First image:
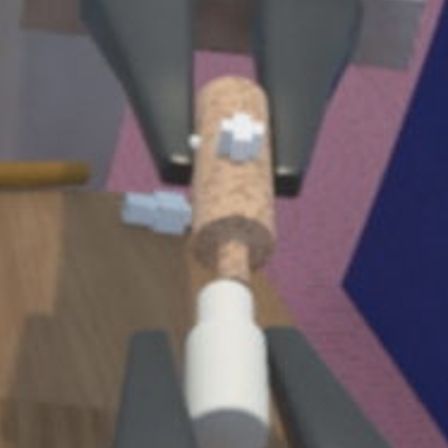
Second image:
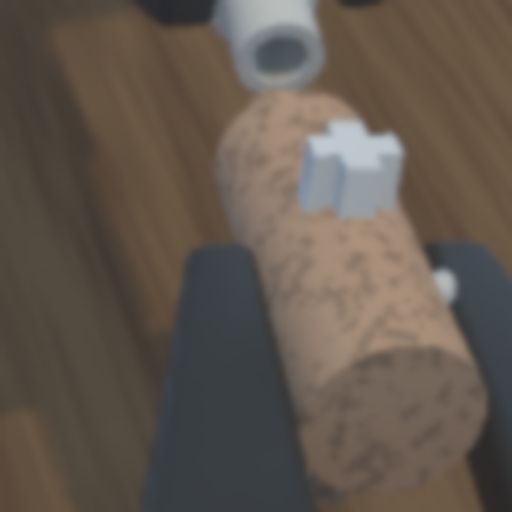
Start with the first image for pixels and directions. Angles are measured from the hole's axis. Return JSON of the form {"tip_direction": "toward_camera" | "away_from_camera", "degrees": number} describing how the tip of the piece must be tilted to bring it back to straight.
{"tip_direction": "toward_camera", "degrees": 8}

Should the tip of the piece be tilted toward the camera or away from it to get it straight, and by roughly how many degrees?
Toward the camera, 8°

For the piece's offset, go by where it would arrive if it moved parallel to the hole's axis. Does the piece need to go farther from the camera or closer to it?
Closer to the camera, by 1.6 mm.

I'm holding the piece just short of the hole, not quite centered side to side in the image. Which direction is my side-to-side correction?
Leftward.
